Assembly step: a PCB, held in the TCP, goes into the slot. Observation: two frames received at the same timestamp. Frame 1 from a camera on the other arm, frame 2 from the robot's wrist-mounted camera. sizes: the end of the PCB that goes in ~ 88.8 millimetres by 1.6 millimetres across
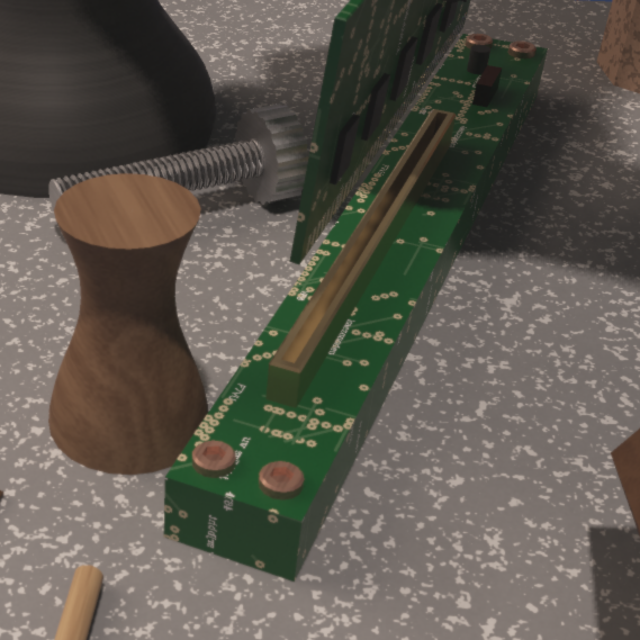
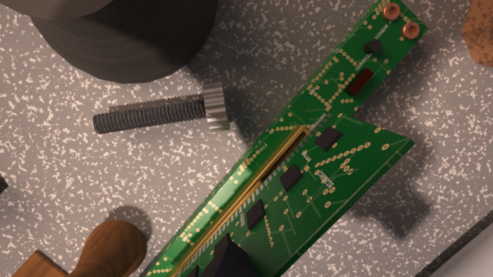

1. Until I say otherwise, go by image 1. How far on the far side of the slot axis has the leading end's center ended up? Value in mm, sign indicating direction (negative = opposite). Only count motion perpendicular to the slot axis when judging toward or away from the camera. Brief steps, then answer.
Image 1: leading end at (388, 128), slot at (377, 218)
Image 2: leading end at (237, 212), slot at (225, 223)
Let g be the gap along the axis, d the offset away from image 1's camera, and s the offset to the right in image 1
s ≈ -0.3 mm
In image 1 it looks 15.3 mm out along the axis: 0.86 g + 0.5 d = 15.3
In image 2 it looks -3.6 mm out along the axis: 0.42 g - 0.85 d + 0.33 s = -3.6
Solving: g = 12.0 mm, d = 10.0 mm
=> 10.0

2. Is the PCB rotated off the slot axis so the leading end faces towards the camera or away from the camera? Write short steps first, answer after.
Leading end at (388, 128)
20 mm back along its center line: (414, 19)
If it were straight, that would be at (405, 14)
The difference has a component of 3.0 px towards the camera
At about 2.37 px/mm, that's 3.0 / 2.37 = 1.3 mm
Its rear end leans asin(1.3 / 20) = 4° that way, so its leading end points away from the camera
=> away

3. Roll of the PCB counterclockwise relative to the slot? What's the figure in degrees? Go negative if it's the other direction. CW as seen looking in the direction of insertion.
-1
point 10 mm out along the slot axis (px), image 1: (384, 166)
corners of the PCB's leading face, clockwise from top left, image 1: (452, 30), (460, 32), (304, 258), (294, 254)
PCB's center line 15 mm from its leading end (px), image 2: (238, 239)
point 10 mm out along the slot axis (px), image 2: (224, 236)
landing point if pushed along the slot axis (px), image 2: (237, 200)
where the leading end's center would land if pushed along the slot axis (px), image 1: (379, 189)

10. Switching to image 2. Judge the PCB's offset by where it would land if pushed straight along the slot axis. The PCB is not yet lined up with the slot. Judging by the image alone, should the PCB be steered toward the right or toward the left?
Toward the left

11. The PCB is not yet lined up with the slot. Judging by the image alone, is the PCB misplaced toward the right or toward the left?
Toward the right

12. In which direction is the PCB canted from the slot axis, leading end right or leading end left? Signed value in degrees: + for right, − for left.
-2

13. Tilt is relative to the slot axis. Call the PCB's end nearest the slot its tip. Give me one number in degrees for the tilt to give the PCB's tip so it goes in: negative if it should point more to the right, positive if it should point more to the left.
-2°
